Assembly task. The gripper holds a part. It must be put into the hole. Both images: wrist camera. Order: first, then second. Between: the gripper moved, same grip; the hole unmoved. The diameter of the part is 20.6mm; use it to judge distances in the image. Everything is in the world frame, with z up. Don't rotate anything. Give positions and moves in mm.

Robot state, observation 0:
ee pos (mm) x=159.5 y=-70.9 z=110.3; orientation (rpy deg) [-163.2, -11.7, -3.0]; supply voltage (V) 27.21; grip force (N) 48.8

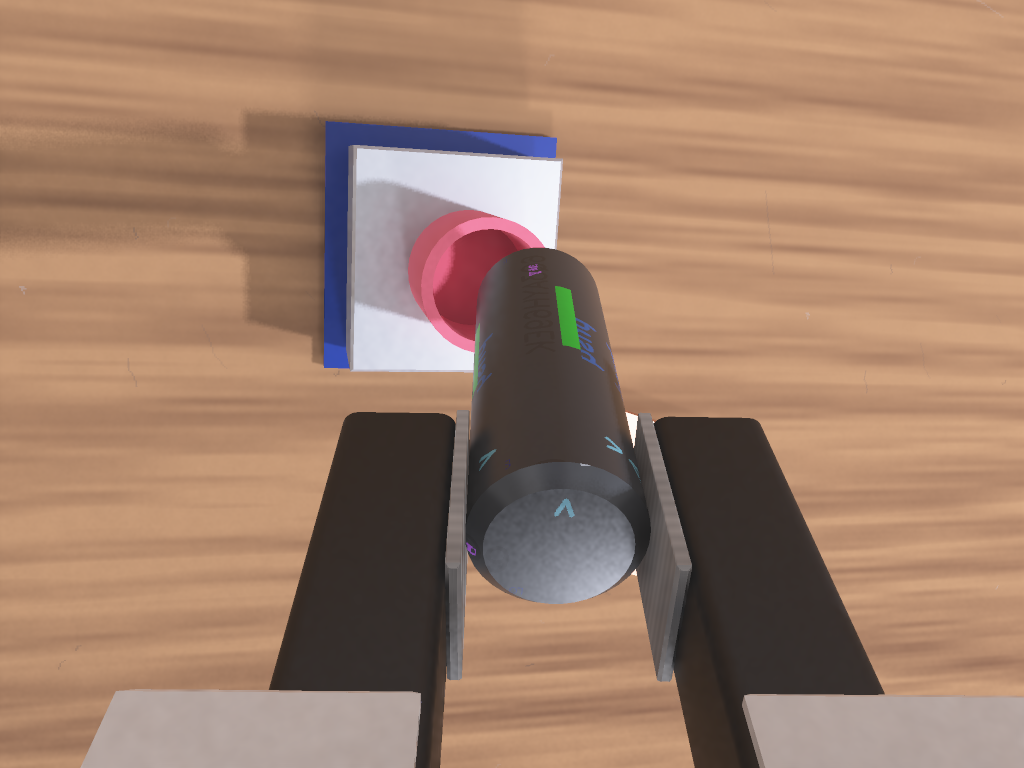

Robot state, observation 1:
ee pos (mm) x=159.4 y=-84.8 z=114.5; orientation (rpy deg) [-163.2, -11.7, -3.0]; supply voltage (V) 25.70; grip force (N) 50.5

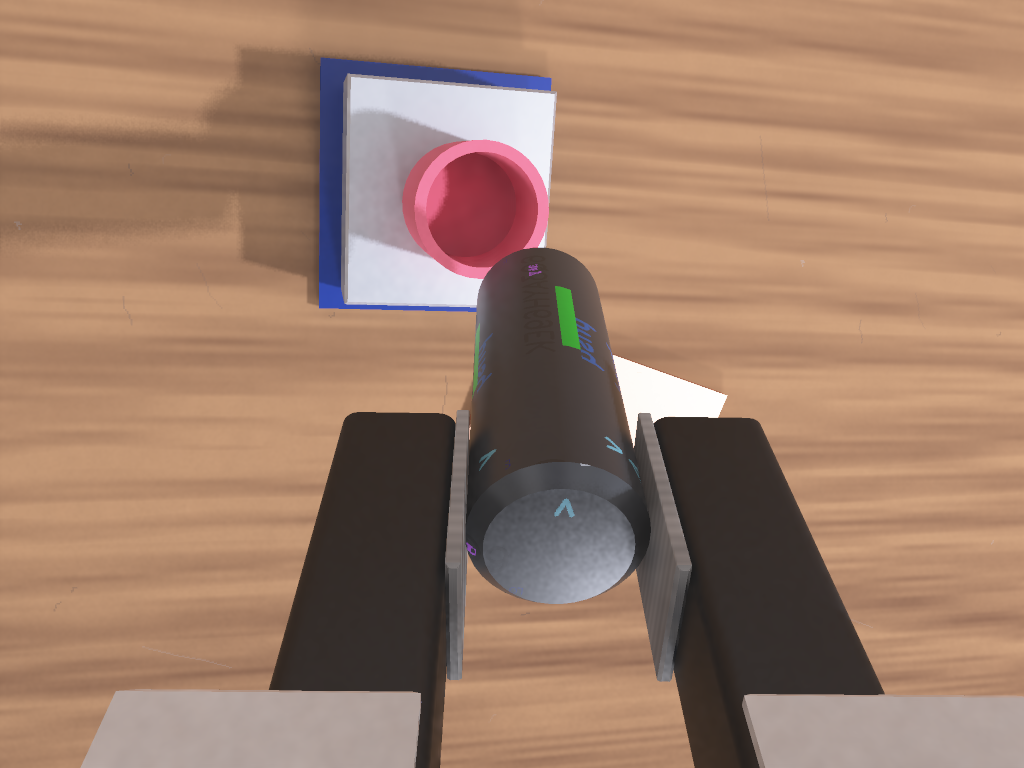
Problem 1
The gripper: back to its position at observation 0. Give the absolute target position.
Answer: x=159.5 y=-70.9 z=110.3

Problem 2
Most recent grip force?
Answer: 50.5 N
